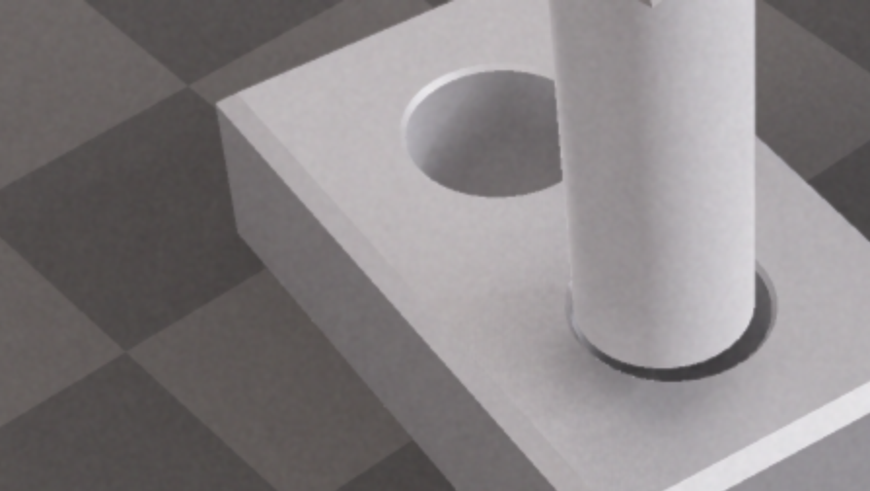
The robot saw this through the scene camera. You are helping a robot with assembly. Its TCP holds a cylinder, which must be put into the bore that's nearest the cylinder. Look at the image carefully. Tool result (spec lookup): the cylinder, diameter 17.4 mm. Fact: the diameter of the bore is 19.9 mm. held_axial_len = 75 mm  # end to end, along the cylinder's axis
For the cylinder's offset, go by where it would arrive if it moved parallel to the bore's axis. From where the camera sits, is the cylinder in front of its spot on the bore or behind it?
in front

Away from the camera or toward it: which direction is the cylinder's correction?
Away from the camera.

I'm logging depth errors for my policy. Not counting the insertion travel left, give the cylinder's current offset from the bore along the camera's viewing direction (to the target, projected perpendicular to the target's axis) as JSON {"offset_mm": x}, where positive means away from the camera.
{"offset_mm": -4.6}

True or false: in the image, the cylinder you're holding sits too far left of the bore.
True

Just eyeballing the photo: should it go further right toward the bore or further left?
It should go further right.

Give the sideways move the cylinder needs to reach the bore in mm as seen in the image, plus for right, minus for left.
+0.7 mm

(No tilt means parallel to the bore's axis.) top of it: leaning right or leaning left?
left
